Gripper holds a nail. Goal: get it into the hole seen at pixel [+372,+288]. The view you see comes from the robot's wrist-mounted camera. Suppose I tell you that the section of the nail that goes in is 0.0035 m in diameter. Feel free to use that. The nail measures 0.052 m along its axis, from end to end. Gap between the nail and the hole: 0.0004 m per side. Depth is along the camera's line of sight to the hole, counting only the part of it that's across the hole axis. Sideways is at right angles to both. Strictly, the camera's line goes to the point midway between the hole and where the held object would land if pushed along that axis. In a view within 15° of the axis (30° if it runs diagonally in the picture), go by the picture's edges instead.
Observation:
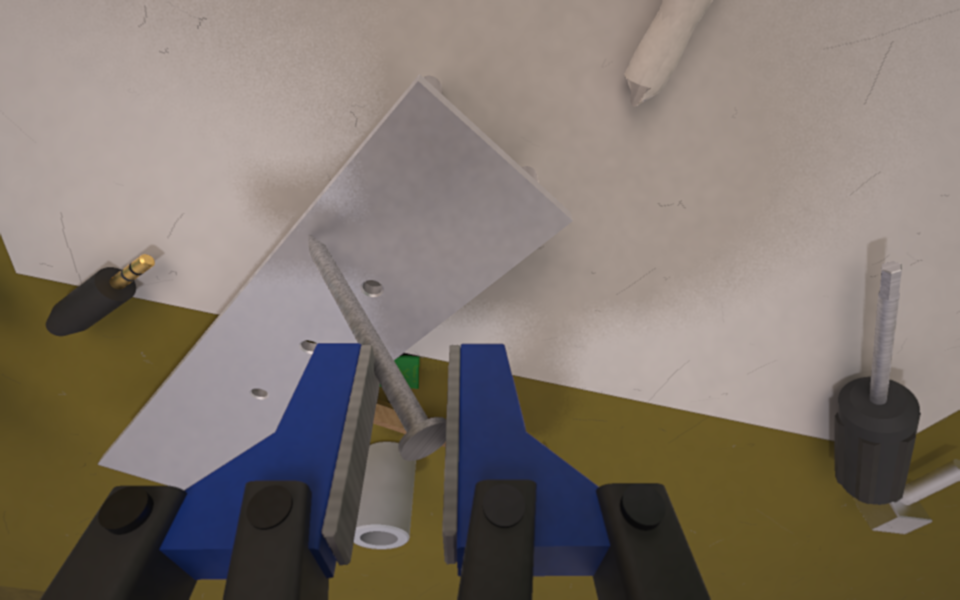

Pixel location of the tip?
(309, 235)

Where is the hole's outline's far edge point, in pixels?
(369, 295)

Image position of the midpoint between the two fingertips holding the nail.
(413, 363)

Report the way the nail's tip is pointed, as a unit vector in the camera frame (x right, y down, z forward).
[-0.52, -0.62, 0.59]

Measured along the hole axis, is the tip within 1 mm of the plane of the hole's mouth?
yes

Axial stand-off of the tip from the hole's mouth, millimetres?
0 mm

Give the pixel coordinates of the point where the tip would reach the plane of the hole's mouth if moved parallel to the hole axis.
(310, 234)

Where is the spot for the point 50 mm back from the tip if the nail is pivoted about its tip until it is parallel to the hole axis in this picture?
(213, 475)

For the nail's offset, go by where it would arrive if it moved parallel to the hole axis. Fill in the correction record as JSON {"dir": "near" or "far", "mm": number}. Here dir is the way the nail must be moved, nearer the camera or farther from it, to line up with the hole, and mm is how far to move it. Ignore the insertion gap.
{"dir": "far", "mm": 9}

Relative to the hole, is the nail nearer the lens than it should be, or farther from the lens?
Nearer

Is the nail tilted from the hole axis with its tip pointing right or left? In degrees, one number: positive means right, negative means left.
-29

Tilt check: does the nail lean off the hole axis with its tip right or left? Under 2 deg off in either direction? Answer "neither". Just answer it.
left
